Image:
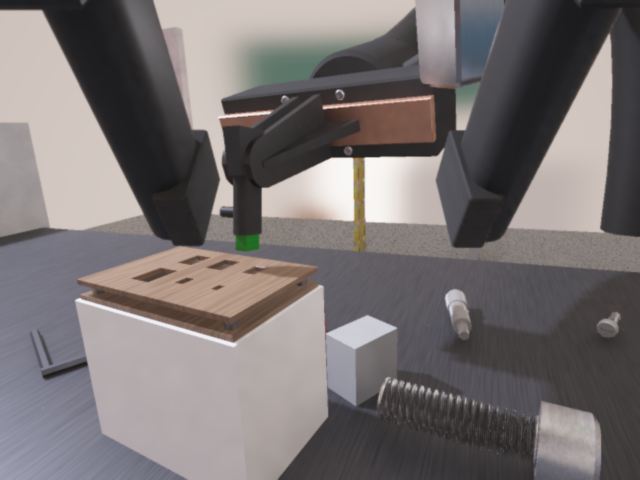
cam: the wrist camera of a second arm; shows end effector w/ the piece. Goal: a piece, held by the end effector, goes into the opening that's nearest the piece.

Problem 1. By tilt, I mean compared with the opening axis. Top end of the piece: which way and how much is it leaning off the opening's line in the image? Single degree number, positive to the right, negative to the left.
5°
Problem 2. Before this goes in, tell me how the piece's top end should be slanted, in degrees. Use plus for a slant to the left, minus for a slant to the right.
+5°
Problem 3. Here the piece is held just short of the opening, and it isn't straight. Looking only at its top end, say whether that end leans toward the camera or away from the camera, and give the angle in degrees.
Away from the camera, 7°
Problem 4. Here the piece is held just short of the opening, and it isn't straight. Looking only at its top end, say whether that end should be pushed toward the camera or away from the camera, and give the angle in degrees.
Toward the camera, 7°
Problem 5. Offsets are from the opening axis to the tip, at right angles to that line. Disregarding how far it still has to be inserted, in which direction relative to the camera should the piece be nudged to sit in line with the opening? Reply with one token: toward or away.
toward
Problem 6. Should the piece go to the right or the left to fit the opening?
It should go to the right.
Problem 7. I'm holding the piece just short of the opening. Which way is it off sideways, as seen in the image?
Left.
